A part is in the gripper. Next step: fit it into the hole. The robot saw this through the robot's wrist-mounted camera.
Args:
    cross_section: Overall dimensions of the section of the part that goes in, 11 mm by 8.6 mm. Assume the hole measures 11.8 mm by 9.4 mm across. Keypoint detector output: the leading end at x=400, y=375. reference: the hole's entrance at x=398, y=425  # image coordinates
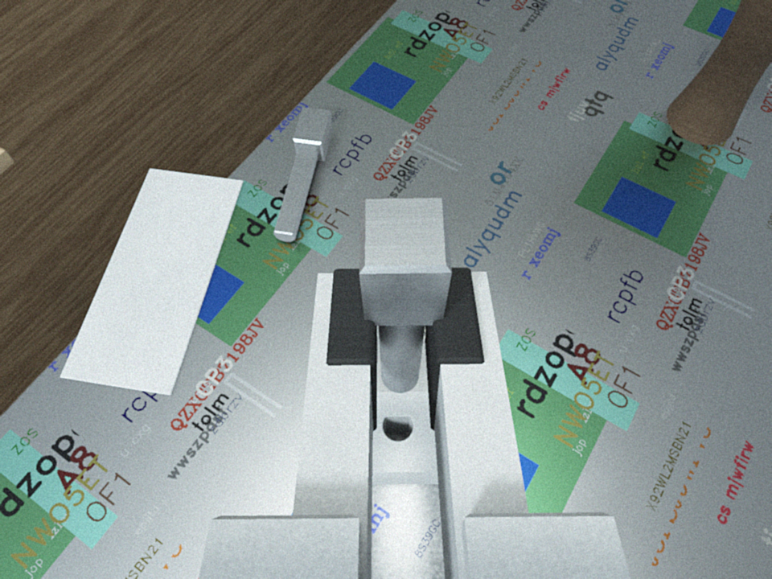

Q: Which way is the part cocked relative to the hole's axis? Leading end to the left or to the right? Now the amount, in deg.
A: 0°
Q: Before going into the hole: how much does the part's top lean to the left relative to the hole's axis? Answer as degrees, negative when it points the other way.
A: 0
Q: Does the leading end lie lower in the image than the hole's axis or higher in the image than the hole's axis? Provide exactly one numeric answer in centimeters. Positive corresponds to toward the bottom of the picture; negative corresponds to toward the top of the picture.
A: 0.0
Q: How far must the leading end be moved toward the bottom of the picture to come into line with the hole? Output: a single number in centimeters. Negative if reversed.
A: 0.0
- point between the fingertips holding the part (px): x=401, y=307
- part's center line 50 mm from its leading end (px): x=402, y=301
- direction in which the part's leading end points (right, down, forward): [0.01, 0.45, 0.89]
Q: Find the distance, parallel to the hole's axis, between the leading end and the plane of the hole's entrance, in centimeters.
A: Hard to tell from nearly end-on: about 5.7 to 8.1 cm. A look from the side would help.
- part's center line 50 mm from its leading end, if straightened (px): x=403, y=301
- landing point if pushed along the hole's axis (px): x=398, y=425
